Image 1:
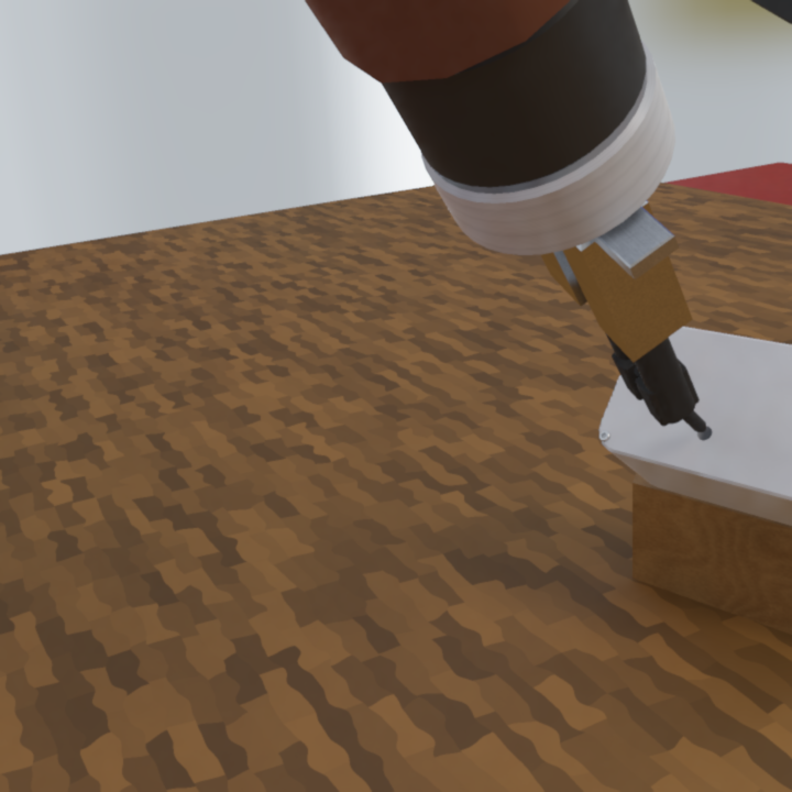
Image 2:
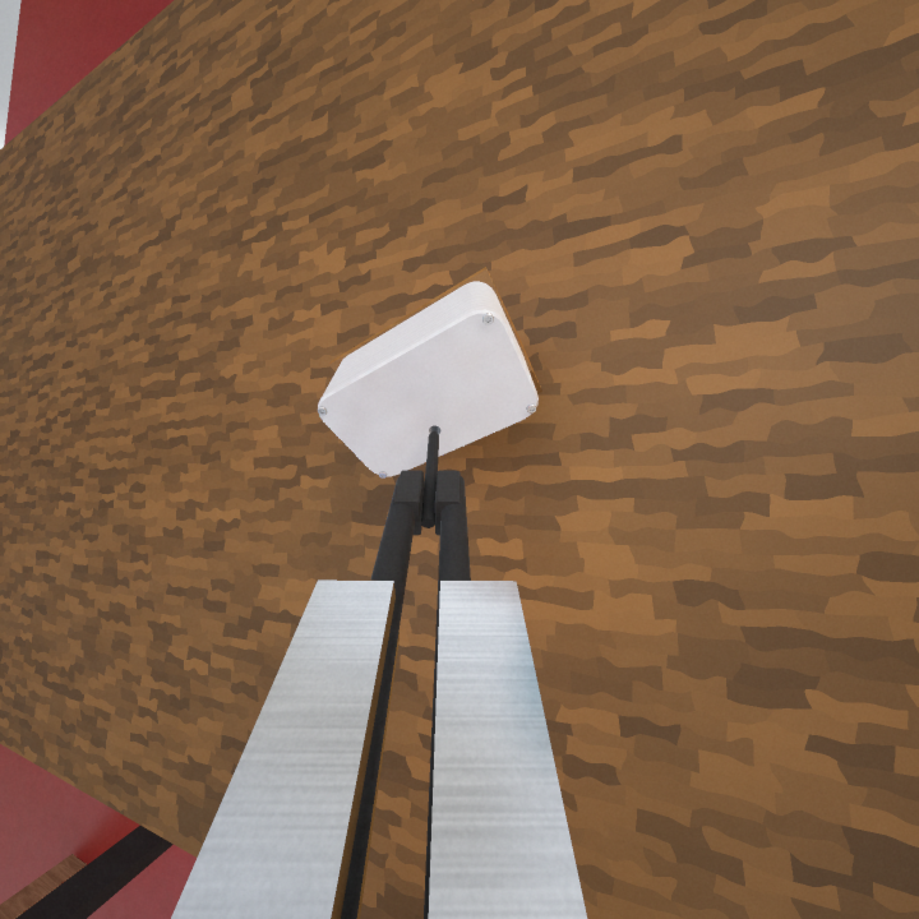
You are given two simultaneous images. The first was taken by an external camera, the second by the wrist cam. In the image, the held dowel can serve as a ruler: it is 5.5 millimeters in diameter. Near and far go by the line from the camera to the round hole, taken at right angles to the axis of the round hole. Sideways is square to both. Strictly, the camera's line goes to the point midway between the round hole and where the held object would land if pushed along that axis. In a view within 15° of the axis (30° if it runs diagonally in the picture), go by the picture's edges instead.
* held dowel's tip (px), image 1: [702, 428]
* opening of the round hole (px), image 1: [704, 433]
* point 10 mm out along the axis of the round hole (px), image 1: [695, 423]
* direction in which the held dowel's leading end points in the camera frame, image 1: [0.58, 0.39, 0.72]
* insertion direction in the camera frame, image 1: [0.58, 0.39, 0.72]
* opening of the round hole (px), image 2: [434, 430]
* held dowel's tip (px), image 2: [434, 432]
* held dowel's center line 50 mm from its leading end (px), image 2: [429, 506]
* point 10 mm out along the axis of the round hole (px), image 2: [434, 442]
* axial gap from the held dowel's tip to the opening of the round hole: 2.9 mm
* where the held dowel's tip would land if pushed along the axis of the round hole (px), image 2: [434, 429]
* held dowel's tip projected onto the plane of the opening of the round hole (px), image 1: [705, 431]
